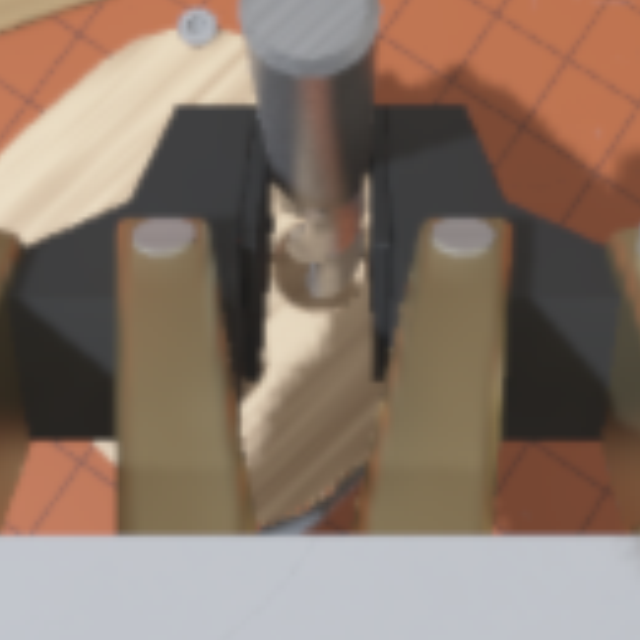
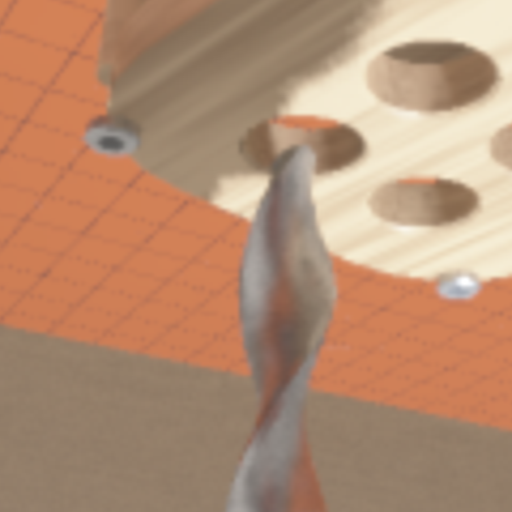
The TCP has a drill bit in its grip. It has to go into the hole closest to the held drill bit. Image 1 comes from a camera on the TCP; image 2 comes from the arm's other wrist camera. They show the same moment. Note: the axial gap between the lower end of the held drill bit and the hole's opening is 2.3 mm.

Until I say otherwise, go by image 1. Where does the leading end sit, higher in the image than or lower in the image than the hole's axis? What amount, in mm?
lower, 0.4 mm
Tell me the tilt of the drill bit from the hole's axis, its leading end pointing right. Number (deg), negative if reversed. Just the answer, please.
0
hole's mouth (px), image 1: [319, 264]
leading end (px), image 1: [327, 264]
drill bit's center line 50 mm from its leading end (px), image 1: [319, 159]
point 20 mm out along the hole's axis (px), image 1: [315, 230]
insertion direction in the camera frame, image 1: [0.00, 0.22, 0.97]
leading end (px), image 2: [292, 167]
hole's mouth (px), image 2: [304, 149]
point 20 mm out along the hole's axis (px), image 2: [297, 342]
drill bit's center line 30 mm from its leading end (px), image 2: [279, 479]
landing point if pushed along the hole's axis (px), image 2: [293, 147]
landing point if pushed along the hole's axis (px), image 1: [327, 267]
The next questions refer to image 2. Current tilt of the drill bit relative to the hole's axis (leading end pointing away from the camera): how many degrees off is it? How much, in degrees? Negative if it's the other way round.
0
